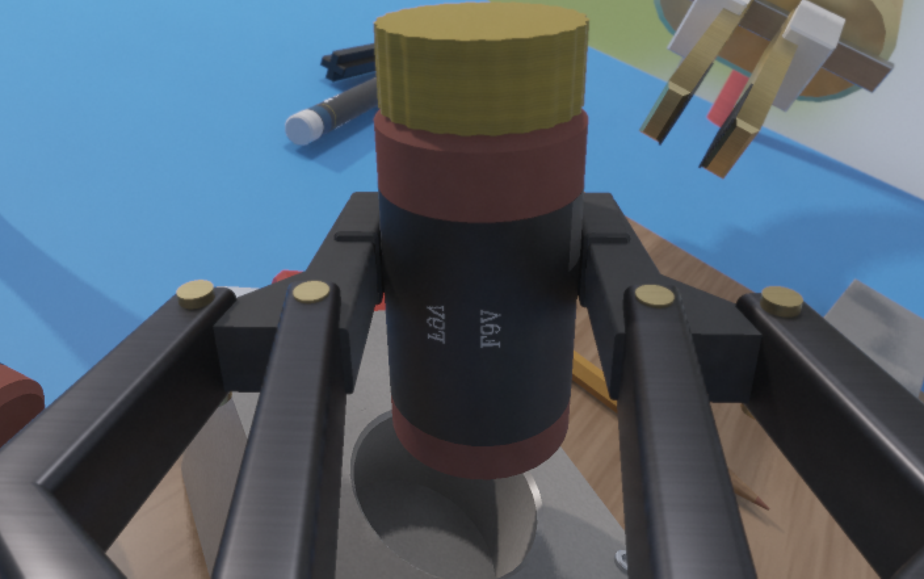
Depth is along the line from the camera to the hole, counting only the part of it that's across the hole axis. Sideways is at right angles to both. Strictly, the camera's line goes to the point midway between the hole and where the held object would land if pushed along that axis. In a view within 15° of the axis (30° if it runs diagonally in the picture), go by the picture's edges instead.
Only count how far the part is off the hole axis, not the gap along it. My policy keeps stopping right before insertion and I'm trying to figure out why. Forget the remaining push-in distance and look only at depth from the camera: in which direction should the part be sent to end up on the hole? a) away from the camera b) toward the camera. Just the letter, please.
a
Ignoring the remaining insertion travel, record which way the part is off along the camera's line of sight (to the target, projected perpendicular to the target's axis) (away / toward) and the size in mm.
Toward, 1.1 mm
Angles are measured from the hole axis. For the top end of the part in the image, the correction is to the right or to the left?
right
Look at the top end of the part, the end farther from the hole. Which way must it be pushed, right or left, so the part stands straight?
Right
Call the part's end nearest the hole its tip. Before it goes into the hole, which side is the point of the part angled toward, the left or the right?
It's angled toward the right.
